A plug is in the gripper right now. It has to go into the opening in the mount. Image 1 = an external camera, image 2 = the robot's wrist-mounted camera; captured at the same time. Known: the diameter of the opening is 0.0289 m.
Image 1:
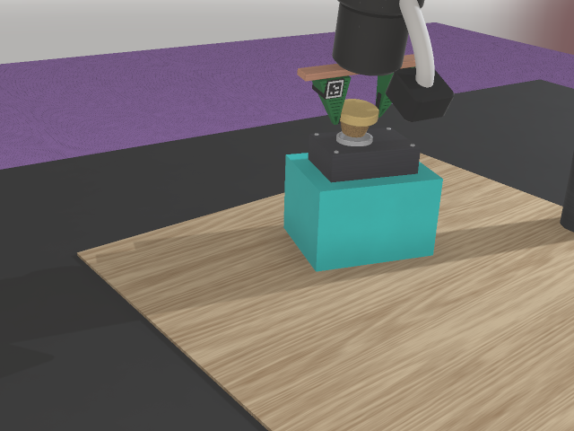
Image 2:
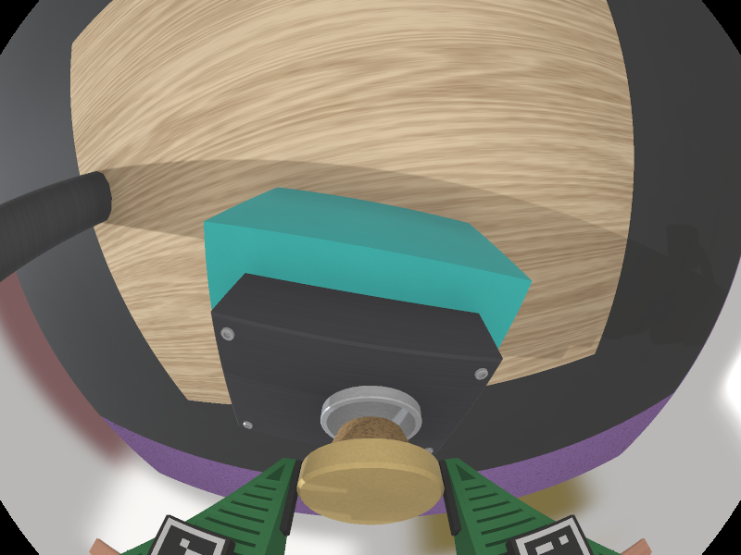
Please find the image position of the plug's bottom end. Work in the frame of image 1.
(353, 131)

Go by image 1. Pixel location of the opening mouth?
(354, 135)

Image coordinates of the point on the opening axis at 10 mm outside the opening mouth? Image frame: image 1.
(355, 125)

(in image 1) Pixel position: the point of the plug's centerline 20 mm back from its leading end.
(356, 112)

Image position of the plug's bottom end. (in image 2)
(370, 438)

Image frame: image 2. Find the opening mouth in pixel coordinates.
(371, 426)

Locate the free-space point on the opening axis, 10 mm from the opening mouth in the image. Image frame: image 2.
(370, 453)

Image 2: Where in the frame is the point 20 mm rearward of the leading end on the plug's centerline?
(370, 489)

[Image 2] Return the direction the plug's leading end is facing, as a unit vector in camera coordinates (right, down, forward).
[0.00, -0.28, 0.96]

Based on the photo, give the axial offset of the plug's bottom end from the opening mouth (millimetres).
3.0 mm

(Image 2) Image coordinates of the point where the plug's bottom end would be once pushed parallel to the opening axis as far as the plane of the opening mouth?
(370, 430)

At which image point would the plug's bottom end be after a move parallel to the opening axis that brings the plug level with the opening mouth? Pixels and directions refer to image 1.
(353, 135)

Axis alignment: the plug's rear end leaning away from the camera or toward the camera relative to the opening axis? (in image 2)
toward

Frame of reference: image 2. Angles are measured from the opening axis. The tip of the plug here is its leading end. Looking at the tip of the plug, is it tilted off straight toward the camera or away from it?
Away

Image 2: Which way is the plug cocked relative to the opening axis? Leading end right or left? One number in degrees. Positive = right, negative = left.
-1

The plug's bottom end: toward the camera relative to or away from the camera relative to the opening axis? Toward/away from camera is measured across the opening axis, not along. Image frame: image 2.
away

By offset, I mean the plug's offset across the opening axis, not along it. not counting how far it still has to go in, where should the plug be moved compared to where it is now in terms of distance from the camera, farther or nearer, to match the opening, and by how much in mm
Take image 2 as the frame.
nearer, 2.4 mm
